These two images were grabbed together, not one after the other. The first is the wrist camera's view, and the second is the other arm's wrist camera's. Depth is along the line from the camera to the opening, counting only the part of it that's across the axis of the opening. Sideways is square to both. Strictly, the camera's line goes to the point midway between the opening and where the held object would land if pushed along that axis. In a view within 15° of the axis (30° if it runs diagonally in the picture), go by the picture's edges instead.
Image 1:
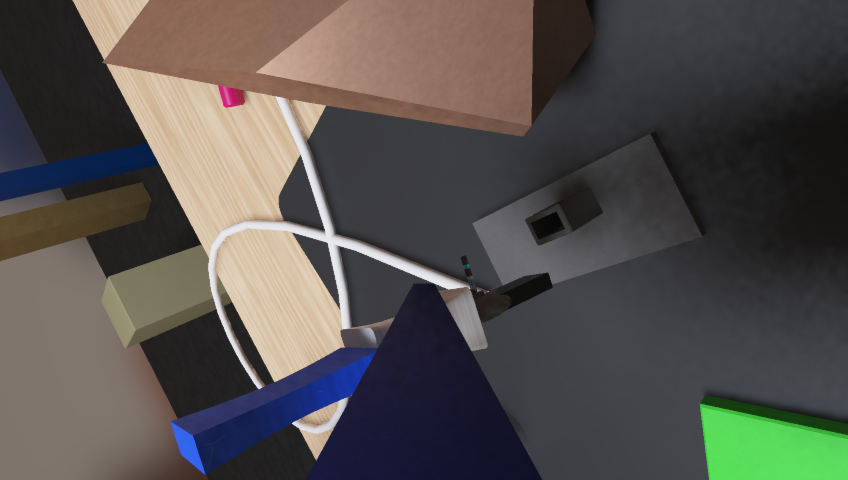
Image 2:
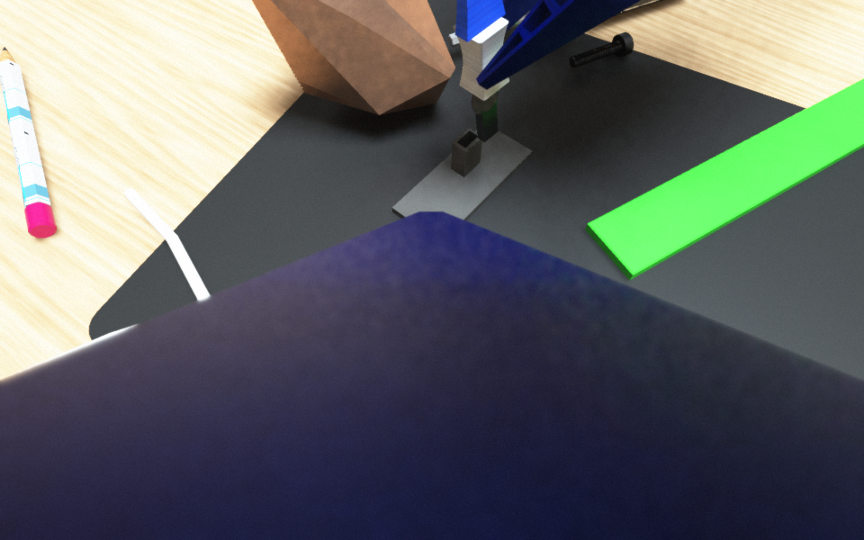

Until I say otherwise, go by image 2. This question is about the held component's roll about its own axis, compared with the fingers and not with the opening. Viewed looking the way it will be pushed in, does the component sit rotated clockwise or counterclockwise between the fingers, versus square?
counterclockwise
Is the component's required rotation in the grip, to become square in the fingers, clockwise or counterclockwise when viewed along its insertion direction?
Clockwise
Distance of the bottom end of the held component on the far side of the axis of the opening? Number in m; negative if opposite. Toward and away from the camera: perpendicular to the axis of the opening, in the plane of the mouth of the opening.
-0.007
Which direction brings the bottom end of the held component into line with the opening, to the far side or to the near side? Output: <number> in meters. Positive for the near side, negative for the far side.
-0.007
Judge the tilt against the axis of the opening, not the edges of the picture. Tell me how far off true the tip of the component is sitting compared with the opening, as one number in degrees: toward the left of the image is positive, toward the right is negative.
-8°
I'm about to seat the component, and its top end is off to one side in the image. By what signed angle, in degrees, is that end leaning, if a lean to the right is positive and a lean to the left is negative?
-8°
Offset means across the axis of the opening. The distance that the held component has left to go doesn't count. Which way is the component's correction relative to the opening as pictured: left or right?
Left
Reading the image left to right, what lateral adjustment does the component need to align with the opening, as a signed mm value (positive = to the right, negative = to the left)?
-8 mm
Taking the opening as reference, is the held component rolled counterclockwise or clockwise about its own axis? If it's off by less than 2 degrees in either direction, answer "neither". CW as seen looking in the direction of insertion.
Clockwise
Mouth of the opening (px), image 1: x=547, y=225
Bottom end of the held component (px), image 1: x=539, y=281
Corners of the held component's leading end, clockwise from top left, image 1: x=525, y=275, x=548, y=271, x=553, y=287, x=529, y=290
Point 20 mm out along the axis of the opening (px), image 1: x=502, y=252
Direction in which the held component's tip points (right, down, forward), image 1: [0.77, -0.25, 0.59]
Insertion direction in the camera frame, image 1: [0.68, -0.32, 0.66]
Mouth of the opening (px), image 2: x=467, y=139
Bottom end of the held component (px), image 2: x=487, y=135
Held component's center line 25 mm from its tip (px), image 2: x=484, y=87
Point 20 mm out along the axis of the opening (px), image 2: x=470, y=103
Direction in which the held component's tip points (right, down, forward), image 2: [0.13, 0.50, 0.86]
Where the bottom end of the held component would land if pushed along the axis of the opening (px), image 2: x=485, y=153
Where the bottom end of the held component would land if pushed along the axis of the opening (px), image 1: x=561, y=265
